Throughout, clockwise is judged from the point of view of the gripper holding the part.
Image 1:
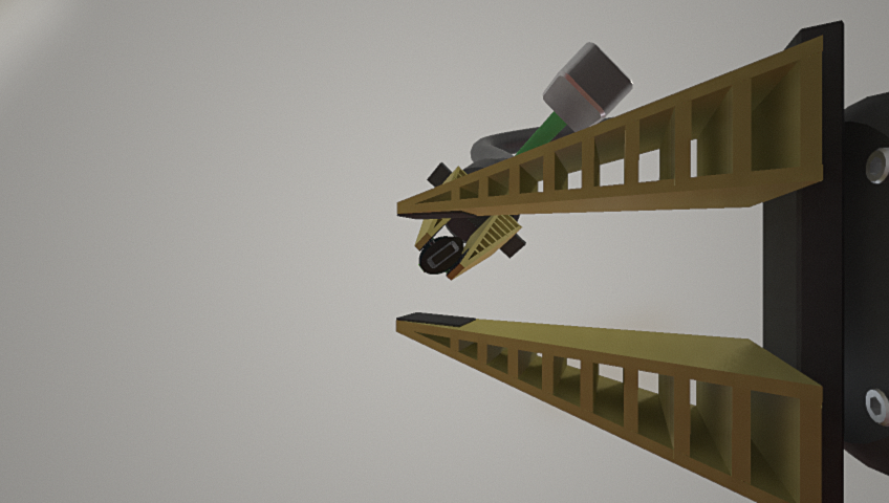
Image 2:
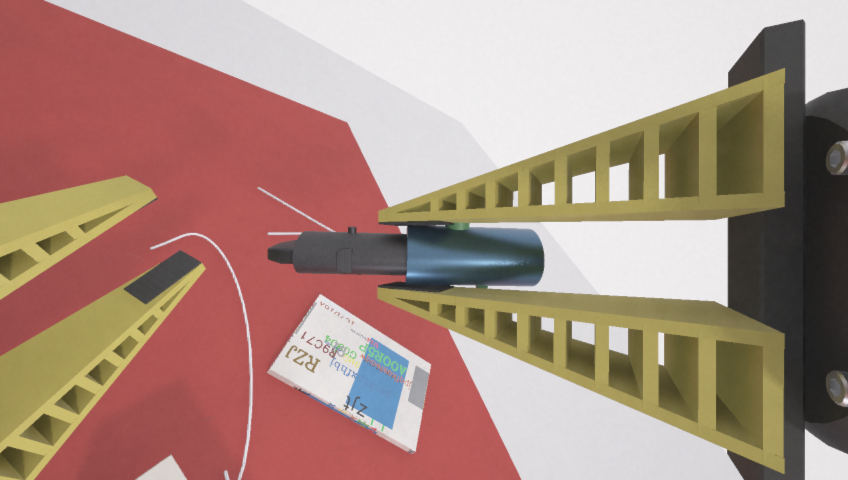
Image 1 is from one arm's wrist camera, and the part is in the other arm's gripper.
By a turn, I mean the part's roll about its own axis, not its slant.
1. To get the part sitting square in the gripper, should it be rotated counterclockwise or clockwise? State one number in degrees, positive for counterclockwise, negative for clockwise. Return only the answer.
-10
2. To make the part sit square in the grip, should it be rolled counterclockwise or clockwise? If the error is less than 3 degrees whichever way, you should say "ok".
Clockwise
